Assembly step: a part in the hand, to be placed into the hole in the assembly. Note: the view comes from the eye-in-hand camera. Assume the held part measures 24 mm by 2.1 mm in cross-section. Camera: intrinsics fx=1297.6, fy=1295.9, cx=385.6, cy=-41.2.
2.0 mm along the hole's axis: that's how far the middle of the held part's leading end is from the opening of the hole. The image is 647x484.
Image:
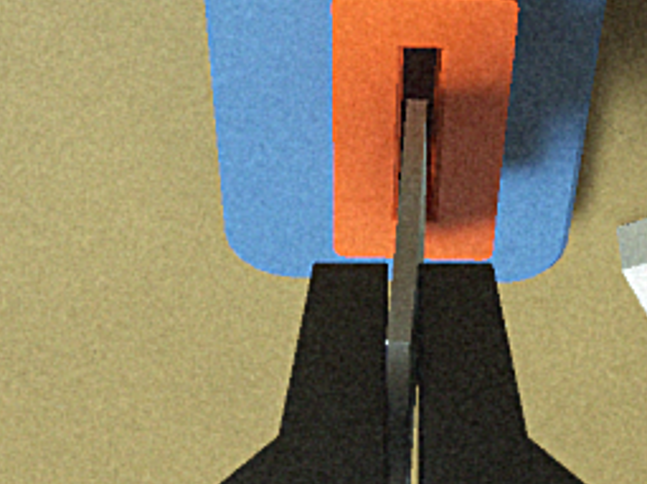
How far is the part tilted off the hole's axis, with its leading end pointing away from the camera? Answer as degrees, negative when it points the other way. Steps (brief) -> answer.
If it were straight, the part would be seen about 48° from end-on
It's seen about 44° from end-on
Its tail end leans 48 - 44 = 4° nearer to the camera, so its leading end points further from the camera
Answer: 4
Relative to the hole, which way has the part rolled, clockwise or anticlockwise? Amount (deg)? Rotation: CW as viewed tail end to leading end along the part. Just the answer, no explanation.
Anticlockwise, 2 degrees
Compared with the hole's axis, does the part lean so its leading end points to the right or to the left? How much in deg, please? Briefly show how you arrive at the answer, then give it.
Leading end at [416, 180]
30 mm back along its center line: [399, 410]
If it were straight, that would be at [415, 422]
The difference has a component of 15.8 px to the left
At about 10.83 px/mm, that's 15.8 / 10.83 = 1.5 mm
Its tail end leans asin(1.5 / 30) = 3° that way, so its leading end points to the right
Answer: Right, 3 degrees
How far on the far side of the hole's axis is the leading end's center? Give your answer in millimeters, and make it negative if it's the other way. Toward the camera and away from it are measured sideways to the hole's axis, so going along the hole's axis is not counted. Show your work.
Leading end at [416, 180], hole at [418, 138]
Gap along the axis ≈ 2.0 mm
Pushed straight in, it lands at [416, 167]
Its miss has a component of 29.0 px further from the camera
Scale that way ≈ 6.27 px/mm
Offset = 29.0 / 6.27 = 4.6 mm
Answer: 4.6
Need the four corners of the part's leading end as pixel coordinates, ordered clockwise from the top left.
[407, 98], [427, 98], [424, 256], [406, 255]
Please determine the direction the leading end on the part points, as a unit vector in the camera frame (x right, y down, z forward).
[0.07, -0.57, 0.82]
